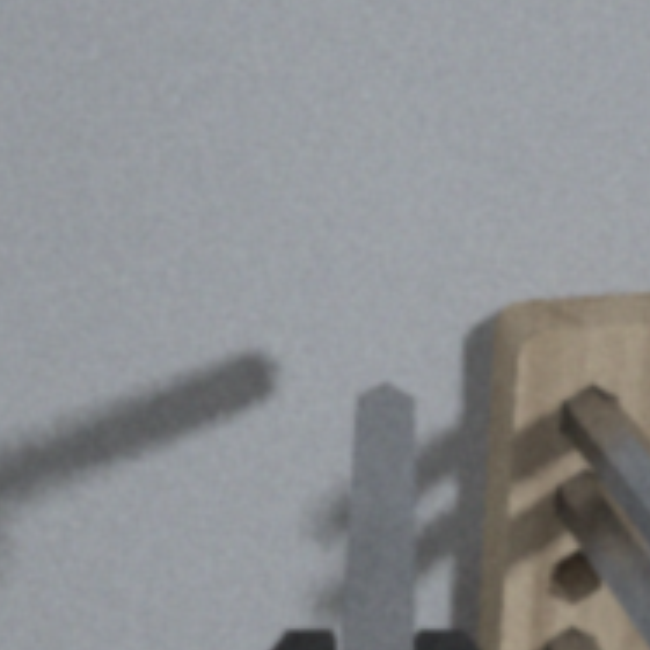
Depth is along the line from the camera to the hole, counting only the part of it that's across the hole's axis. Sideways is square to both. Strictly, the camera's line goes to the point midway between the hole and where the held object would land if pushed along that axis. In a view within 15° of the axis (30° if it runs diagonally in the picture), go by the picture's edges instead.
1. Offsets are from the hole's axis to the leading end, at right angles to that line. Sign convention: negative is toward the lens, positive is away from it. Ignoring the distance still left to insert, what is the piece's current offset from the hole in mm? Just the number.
-43.8

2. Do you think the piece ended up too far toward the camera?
Yes

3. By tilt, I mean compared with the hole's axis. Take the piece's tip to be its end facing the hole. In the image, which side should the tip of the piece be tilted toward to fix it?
Left

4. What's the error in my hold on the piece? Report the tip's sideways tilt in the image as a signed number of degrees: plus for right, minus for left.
13°

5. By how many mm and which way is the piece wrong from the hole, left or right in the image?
8.7 mm left

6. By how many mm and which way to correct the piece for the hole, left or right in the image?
8.7 mm right

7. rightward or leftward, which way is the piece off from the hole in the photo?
leftward
